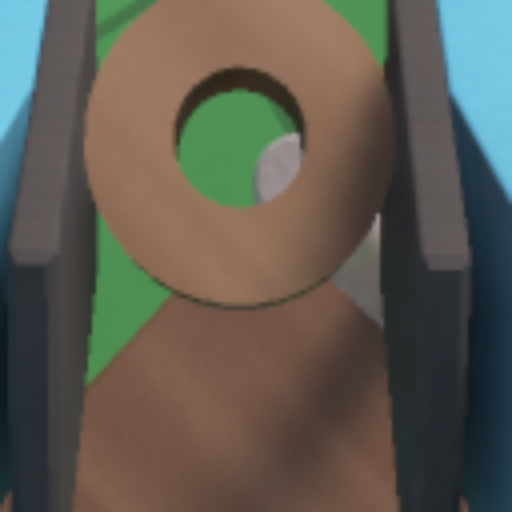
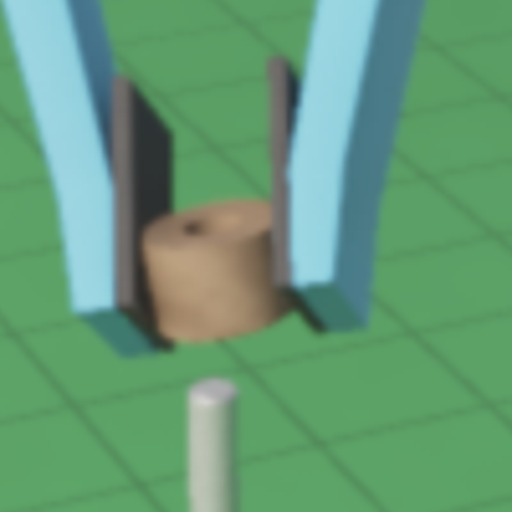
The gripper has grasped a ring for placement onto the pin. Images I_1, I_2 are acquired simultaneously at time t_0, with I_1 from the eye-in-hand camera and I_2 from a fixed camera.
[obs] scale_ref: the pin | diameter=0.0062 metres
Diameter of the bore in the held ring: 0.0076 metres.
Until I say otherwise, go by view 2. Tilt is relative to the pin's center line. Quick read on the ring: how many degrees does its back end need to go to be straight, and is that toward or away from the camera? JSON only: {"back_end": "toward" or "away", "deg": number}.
{"back_end": "toward", "deg": 6}
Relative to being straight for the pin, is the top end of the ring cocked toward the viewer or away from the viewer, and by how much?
Away from the viewer, 6°
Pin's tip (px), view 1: (298, 181)
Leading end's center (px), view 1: (239, 155)
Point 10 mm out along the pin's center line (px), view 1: (275, 156)
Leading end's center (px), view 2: (228, 315)
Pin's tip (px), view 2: (213, 389)
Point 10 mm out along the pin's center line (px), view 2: (211, 317)
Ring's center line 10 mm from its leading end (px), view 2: (215, 241)
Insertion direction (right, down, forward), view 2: [-0.03, 0.96, 0.28]
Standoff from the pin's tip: 10 mm
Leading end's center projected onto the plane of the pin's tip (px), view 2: (230, 389)
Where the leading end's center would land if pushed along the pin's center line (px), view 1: (265, 181)
